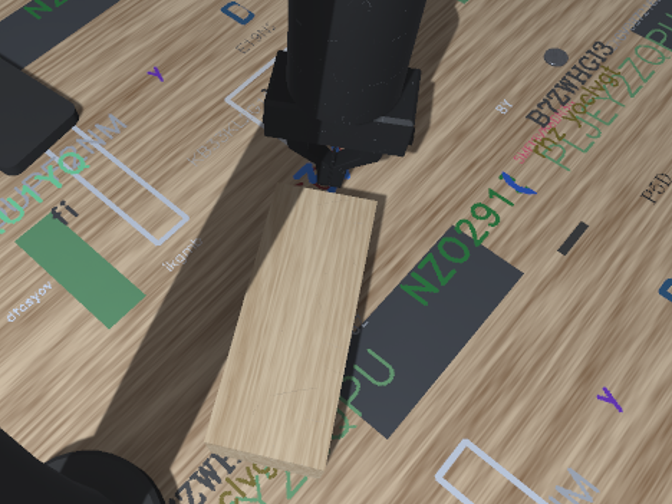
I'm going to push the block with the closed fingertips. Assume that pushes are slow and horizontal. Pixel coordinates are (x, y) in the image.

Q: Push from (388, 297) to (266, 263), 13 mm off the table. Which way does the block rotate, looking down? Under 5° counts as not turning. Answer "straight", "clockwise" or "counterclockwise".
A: counterclockwise
